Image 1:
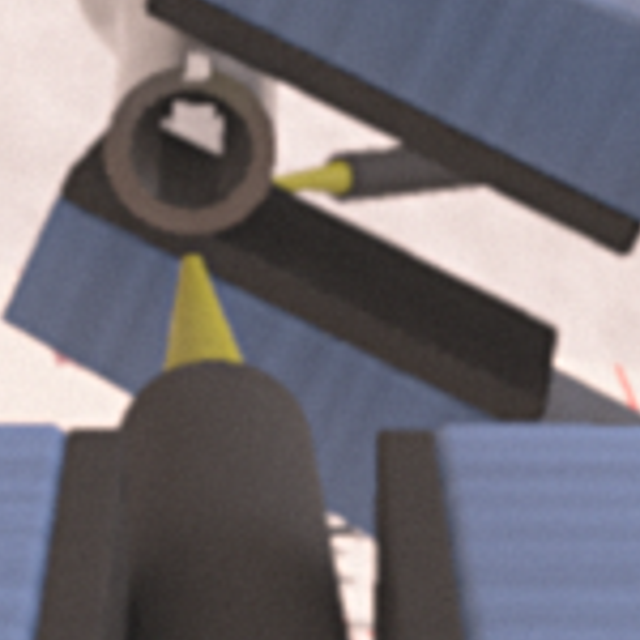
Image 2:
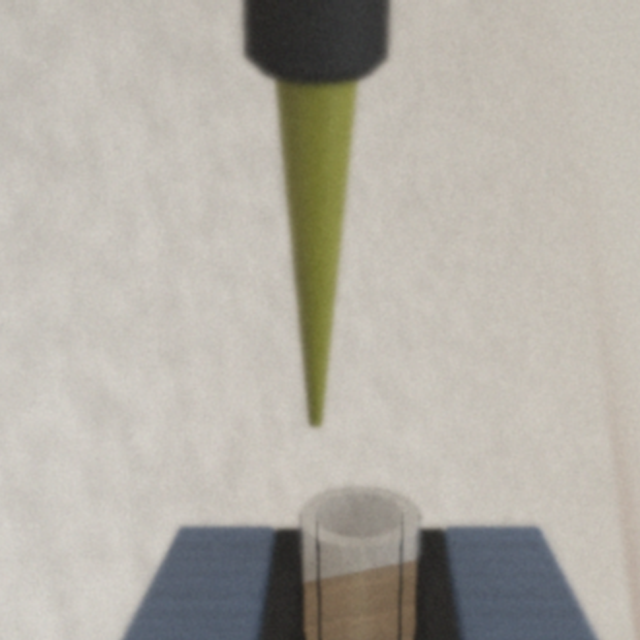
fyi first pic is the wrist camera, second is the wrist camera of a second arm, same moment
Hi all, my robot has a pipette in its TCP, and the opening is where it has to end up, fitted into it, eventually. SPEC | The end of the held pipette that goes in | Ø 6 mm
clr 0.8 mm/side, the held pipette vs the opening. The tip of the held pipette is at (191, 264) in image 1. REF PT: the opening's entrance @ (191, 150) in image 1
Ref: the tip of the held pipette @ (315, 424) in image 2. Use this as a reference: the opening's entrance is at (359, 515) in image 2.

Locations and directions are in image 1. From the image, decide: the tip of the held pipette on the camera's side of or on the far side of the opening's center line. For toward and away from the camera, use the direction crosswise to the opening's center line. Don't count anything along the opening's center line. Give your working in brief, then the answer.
Image 1: leading end at (191, 264), opening at (191, 150)
Image 2: leading end at (315, 424), opening at (359, 515)
Let g be the gap along the axis, d the offset away from image 1's camera, and s the offset to the right in image 1
s ≈ 0.5 mm
In image 1 it looks 6.6 mm out along the axis: 0.28 g + 0.96 d = 6.6
In image 2 it looks 7.4 mm out along the axis: 0.86 g - 0.18 d - 0.47 s = 7.4
Solving: g = 9.7 mm, d = 4.0 mm
Answer: Far side

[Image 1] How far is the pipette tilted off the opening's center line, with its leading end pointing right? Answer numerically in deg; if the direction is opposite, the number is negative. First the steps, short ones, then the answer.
Leading end at (191, 264)
30 mm back along its center line: (214, 459)
If it were straight, that would be at (179, 458)
The difference has a component of 34.9 px right
At about 20.21 px/mm, that's 34.9 / 20.21 = 1.7 mm
Its back end leans asin(1.7 / 30) = 3° that way, so its leading end points left
Answer: -3

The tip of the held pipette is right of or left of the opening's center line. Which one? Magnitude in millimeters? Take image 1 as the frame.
Right, 0.5 mm
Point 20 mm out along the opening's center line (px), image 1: (183, 253)
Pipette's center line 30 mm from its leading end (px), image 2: (316, 39)
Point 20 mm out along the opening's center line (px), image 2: (359, 295)
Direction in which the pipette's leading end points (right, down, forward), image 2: [-0.02, 0.80, 0.60]
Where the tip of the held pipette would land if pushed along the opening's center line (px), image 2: (317, 526)
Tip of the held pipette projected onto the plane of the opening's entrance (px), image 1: (194, 214)

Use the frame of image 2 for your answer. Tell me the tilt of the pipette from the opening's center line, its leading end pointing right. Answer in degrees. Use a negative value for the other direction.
-1

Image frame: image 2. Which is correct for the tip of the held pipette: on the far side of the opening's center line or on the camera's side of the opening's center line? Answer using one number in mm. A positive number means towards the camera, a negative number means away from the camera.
1.8

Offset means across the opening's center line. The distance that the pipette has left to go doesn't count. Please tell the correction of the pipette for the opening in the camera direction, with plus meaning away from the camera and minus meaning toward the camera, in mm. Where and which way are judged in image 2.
+1.8 mm

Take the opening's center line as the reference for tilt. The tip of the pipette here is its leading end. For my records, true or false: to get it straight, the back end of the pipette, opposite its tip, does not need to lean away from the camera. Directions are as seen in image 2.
False
